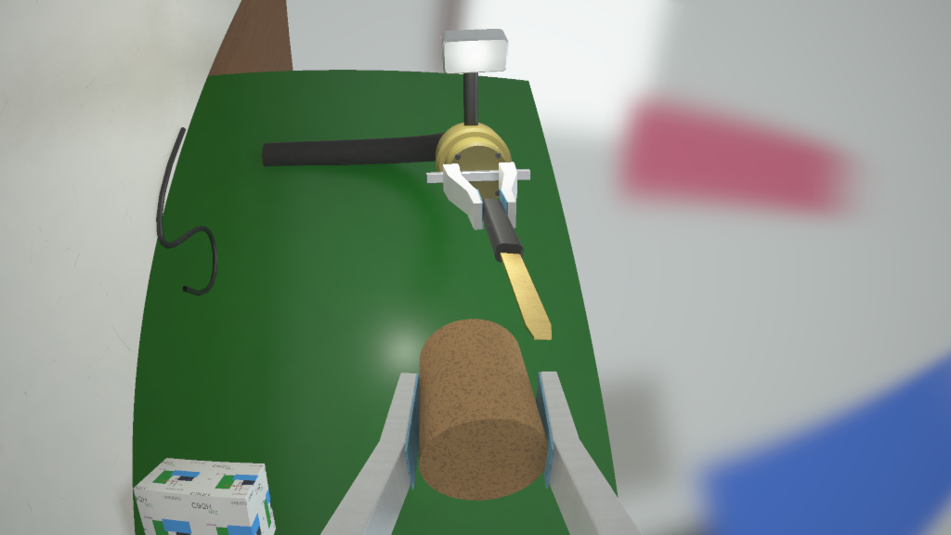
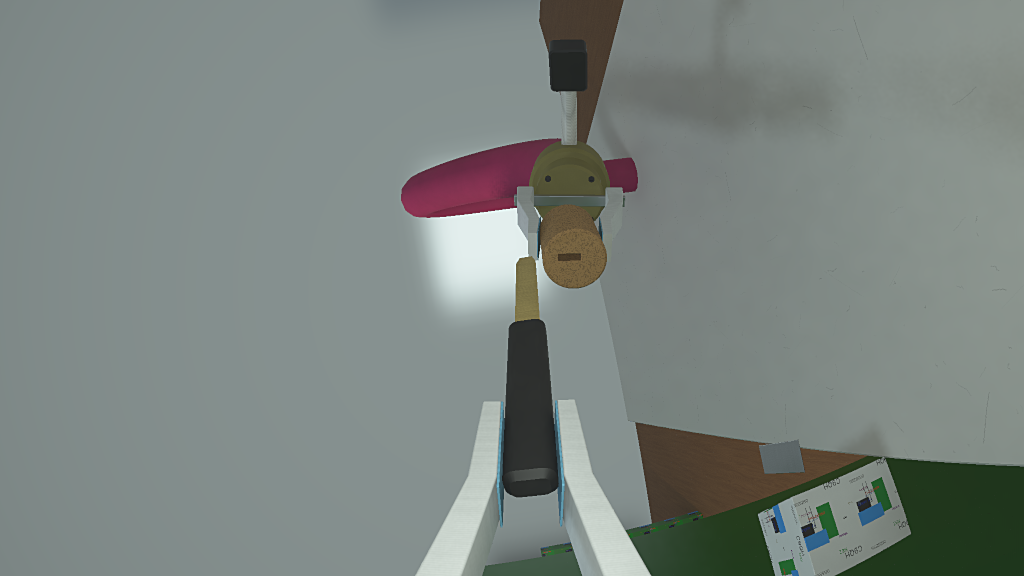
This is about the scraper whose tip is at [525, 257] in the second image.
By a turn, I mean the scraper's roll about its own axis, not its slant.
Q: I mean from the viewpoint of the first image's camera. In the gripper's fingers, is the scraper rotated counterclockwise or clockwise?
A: clockwise
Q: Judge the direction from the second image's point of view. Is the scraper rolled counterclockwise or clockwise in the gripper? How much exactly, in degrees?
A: counterclockwise, 8°
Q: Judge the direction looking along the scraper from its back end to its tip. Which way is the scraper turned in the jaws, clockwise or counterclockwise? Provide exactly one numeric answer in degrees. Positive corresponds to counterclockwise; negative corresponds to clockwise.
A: +8
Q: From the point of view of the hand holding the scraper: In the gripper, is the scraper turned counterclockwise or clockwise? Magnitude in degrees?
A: counterclockwise, 8°
